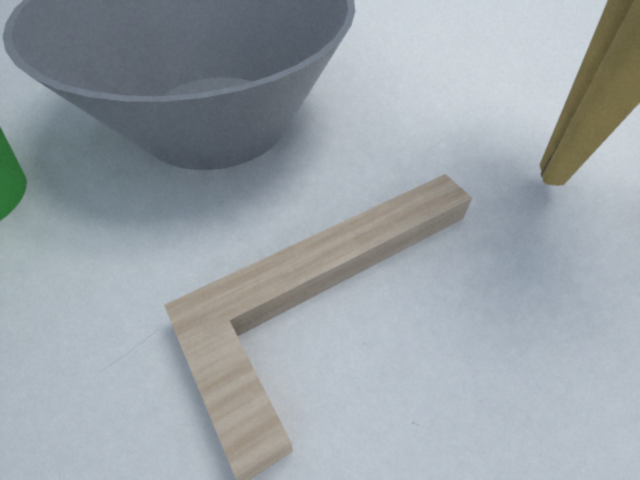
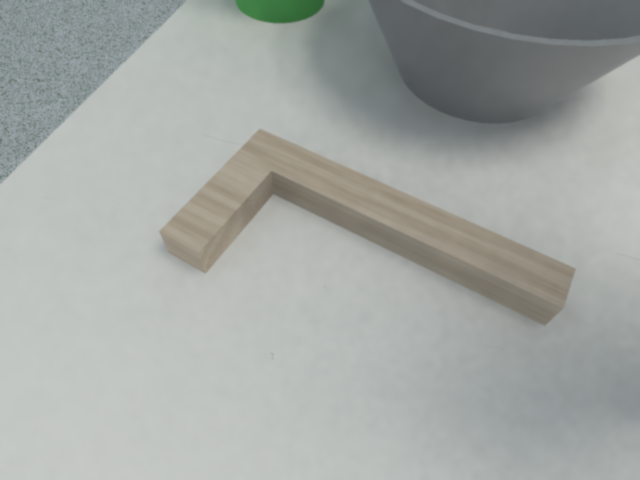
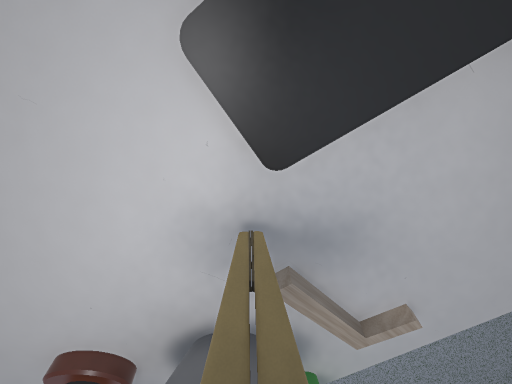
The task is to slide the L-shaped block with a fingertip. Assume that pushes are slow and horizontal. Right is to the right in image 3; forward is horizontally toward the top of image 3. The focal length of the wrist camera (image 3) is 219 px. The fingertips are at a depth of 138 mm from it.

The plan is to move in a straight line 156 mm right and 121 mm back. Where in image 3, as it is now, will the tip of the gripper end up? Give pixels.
(415, 322)

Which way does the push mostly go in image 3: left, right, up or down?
right

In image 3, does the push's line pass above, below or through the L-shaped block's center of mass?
Above it

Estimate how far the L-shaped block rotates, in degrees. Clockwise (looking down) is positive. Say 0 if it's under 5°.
15
